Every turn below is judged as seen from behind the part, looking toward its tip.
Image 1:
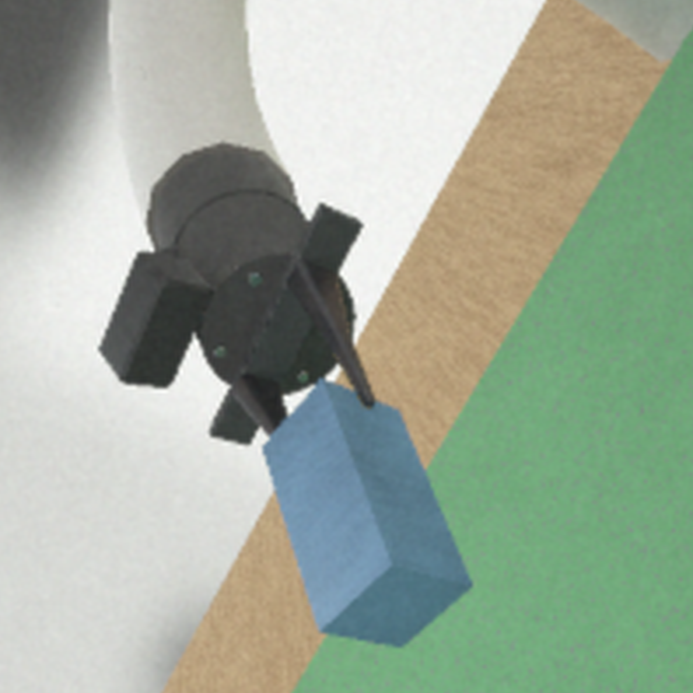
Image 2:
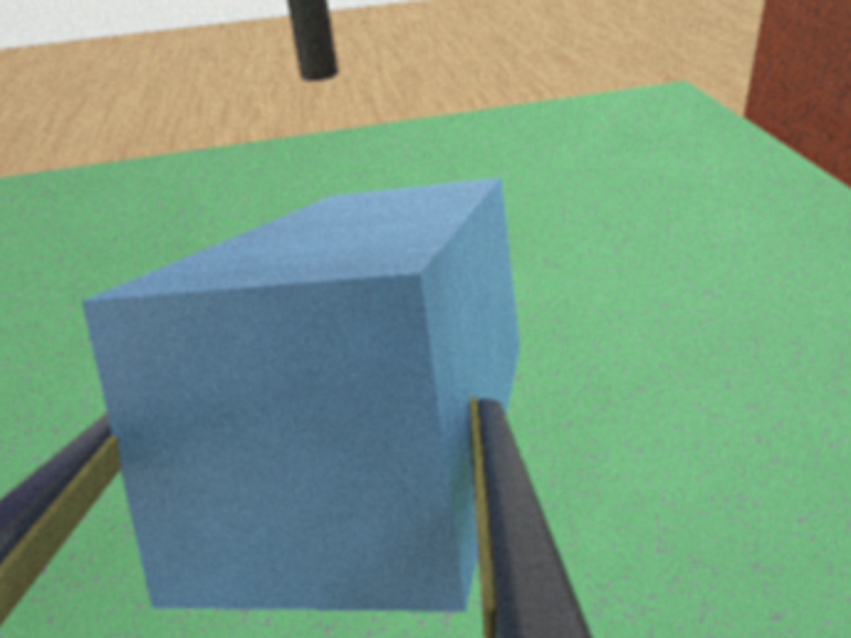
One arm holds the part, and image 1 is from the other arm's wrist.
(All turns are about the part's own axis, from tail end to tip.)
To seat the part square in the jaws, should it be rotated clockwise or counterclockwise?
clockwise
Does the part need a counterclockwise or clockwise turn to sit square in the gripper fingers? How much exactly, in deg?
7° clockwise
